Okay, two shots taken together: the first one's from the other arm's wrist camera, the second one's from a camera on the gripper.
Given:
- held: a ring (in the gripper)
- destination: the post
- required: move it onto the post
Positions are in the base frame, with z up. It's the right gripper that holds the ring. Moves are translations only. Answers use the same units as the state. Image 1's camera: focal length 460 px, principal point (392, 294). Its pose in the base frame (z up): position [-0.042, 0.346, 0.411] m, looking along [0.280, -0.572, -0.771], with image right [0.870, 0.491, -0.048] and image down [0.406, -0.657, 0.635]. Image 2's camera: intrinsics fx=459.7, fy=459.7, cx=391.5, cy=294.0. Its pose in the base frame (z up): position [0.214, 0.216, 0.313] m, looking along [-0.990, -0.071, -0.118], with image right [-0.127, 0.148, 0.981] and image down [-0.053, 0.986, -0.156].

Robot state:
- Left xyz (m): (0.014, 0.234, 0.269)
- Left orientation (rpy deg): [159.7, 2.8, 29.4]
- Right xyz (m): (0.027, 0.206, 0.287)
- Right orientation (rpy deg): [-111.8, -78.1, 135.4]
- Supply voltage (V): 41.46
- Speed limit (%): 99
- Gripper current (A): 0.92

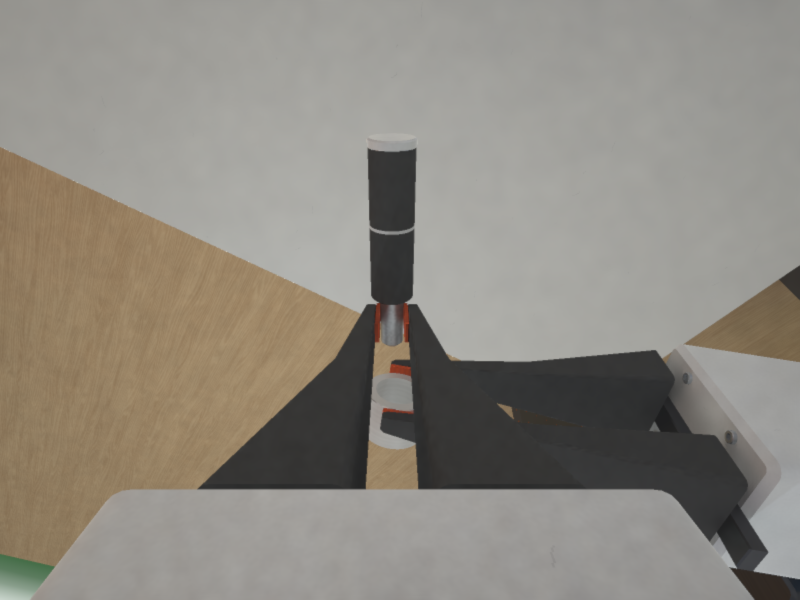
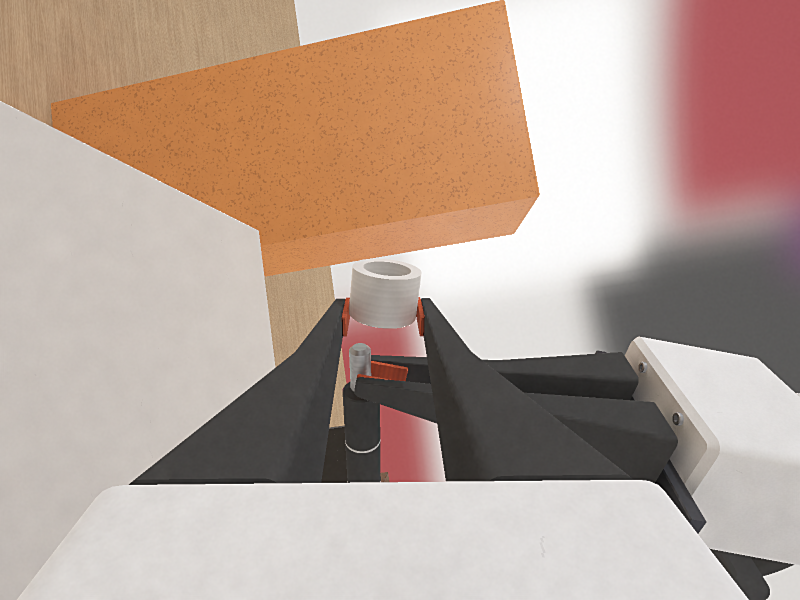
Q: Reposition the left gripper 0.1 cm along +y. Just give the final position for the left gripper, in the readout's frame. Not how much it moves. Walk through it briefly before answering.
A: Now at (0.014, 0.234, 0.269)
Move by (0.000, 0.001, 0.000)
x: 0.014 + 0.000 = 0.014
y: 0.234 + 0.001 = 0.235
z: 0.269 + 0.000 = 0.269
Final answer: (0.014, 0.235, 0.269)
